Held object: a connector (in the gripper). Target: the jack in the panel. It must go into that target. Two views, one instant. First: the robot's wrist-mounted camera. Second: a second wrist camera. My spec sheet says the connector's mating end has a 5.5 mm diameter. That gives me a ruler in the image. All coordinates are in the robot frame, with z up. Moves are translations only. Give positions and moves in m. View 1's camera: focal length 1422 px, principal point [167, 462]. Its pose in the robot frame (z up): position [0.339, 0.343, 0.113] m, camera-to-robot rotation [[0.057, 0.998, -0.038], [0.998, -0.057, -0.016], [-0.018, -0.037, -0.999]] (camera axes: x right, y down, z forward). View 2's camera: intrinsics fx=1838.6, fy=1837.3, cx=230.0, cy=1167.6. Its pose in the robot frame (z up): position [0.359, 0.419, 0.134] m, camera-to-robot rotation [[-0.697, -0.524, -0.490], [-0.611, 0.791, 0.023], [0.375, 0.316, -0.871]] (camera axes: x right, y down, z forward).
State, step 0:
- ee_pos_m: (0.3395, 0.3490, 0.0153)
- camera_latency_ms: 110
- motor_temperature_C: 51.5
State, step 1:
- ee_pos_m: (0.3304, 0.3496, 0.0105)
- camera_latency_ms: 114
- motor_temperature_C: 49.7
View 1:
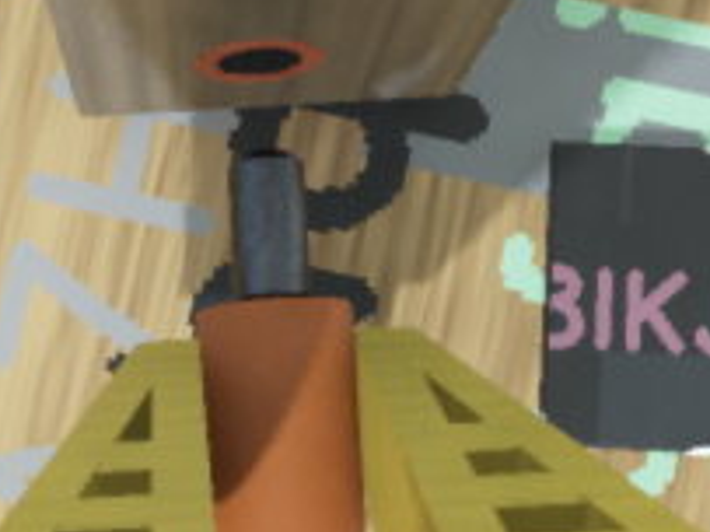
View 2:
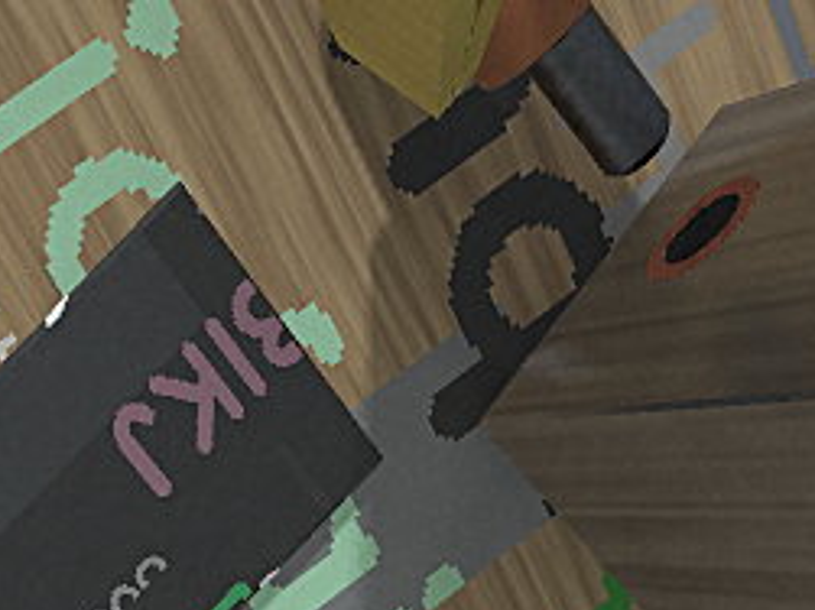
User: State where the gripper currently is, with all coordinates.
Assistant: (0.3304, 0.3496, 0.0105)
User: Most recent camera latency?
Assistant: 114 ms
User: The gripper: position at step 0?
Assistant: (0.3395, 0.3490, 0.0153)
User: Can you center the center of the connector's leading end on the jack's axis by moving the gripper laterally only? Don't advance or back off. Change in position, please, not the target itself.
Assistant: (0.0000, 0.0000, 0.0001)
